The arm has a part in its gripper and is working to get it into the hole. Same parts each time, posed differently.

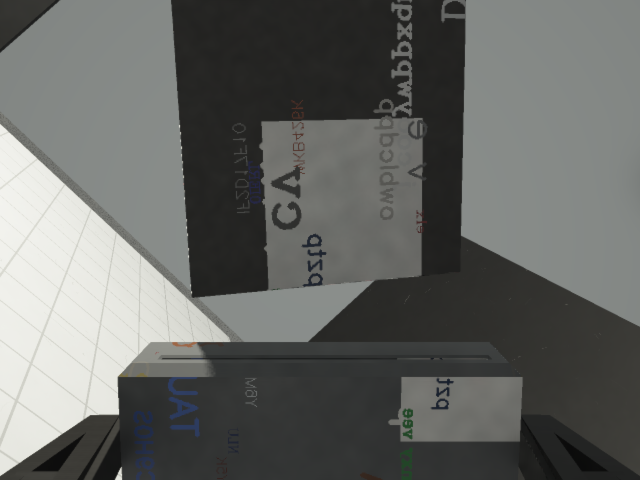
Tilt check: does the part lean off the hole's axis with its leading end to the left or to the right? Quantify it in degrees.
1° right
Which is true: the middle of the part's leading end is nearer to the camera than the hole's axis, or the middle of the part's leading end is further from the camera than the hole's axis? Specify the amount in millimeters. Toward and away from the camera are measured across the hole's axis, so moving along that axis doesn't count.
17.2 mm further

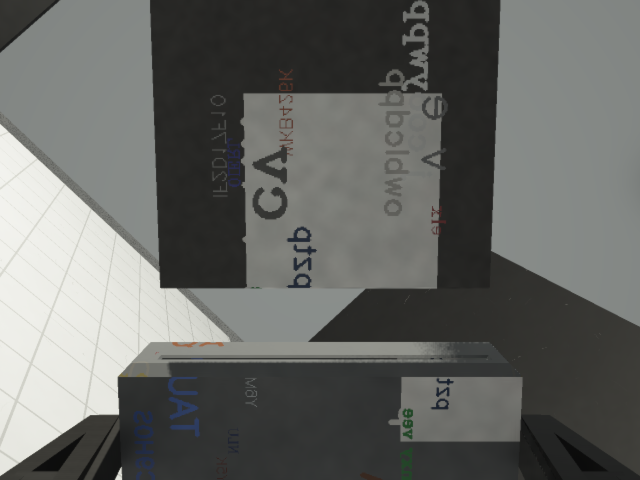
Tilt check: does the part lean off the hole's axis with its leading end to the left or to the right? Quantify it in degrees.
0°
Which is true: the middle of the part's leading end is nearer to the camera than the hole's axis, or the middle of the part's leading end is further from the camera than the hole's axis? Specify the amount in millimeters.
0.0 mm

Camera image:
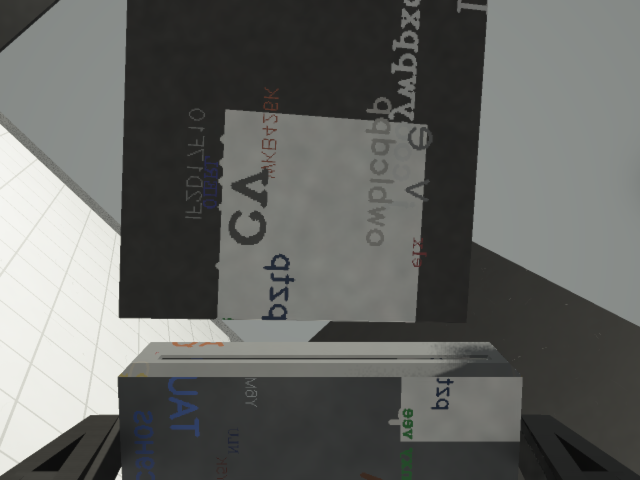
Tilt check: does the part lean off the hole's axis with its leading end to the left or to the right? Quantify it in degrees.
3° left
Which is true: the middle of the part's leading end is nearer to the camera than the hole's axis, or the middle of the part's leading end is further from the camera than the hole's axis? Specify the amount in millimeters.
6.3 mm nearer

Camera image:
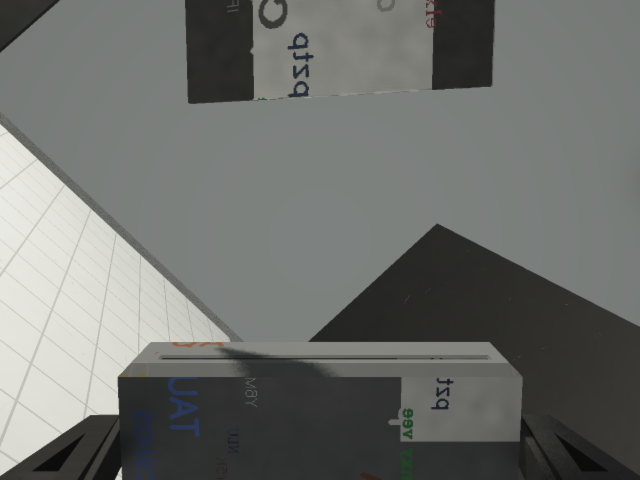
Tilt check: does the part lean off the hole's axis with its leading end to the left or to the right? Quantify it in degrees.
0°
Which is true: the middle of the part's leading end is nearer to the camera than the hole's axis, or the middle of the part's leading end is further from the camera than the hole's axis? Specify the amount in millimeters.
3.2 mm further

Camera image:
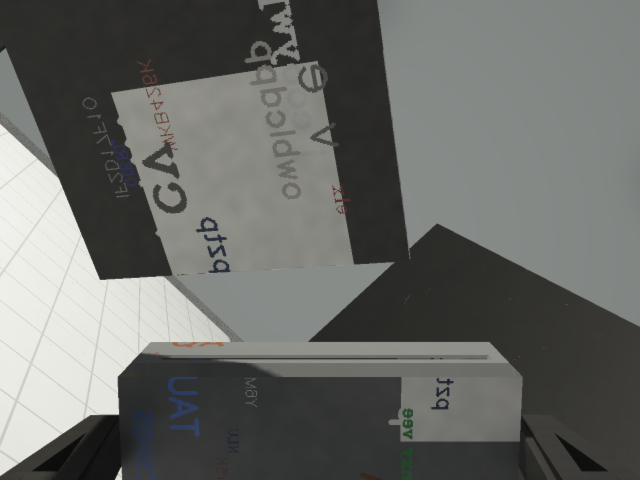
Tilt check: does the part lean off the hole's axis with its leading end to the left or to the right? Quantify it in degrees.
11° right

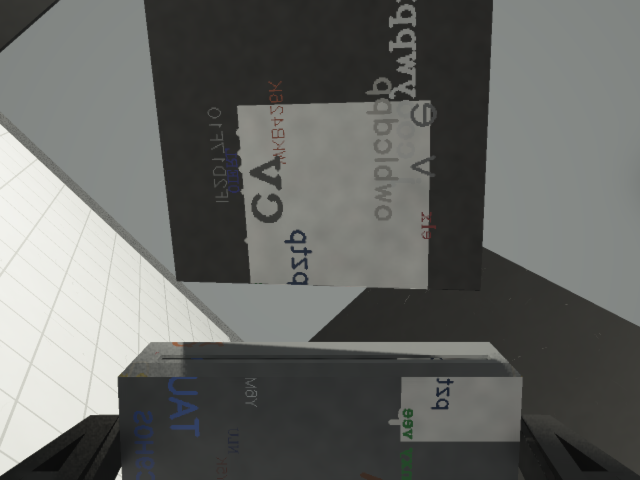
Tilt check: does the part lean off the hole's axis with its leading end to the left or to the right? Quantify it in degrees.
2° right
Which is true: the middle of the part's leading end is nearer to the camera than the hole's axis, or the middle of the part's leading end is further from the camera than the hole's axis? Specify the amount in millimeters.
6.5 mm further

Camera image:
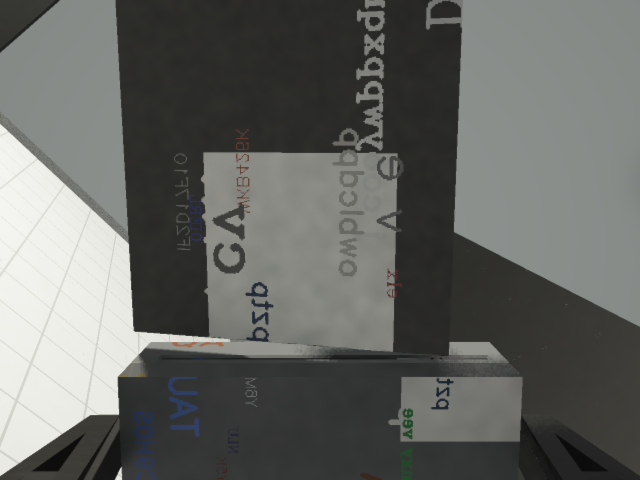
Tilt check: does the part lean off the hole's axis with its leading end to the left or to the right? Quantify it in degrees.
0°
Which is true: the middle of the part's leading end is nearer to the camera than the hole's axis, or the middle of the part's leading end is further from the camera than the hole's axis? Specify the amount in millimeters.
0.1 mm nearer
